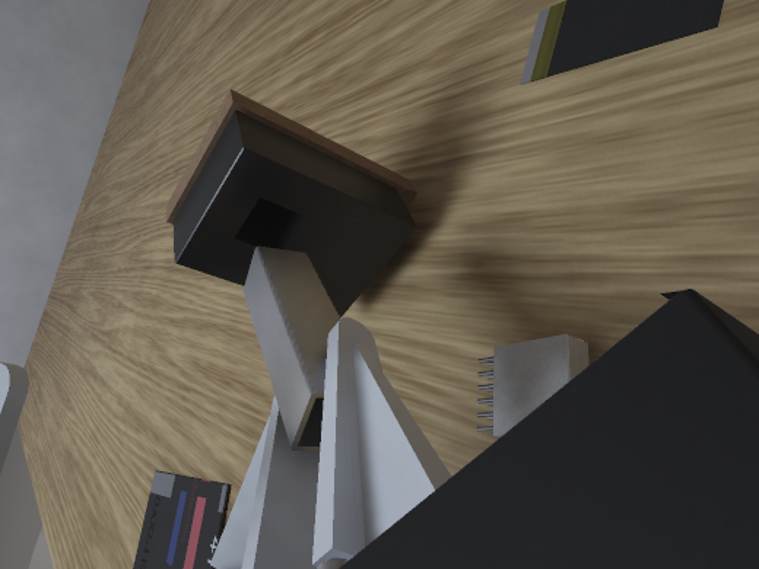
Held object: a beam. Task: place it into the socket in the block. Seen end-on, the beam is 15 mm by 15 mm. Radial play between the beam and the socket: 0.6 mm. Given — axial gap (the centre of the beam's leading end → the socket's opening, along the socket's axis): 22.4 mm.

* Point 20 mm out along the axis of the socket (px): [280, 270]
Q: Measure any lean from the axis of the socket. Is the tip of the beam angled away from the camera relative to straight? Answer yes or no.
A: yes
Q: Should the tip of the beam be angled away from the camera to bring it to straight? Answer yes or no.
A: no
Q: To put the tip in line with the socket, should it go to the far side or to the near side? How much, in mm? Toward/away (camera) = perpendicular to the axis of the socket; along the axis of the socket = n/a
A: Far side, 1 mm
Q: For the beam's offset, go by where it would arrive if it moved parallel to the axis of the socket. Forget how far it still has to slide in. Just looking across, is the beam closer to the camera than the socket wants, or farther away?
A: closer
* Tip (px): [275, 273]
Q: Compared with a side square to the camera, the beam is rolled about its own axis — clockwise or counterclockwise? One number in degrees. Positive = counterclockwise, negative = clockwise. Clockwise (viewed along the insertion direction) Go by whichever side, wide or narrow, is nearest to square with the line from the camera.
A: -34
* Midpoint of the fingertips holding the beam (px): [322, 359]
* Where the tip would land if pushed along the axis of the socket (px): [264, 225]
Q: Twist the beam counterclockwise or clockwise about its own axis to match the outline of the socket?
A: Clockwise
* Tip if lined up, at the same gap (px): [281, 275]
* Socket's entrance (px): [270, 227]
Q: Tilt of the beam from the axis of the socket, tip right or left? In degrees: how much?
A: Left, 5°
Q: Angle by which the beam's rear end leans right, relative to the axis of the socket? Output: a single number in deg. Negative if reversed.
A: 5
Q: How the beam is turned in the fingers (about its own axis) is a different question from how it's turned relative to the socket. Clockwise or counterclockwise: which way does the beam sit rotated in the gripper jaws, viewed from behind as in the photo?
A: Counterclockwise
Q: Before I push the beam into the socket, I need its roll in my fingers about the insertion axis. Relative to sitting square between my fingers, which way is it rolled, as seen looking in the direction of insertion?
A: Counterclockwise
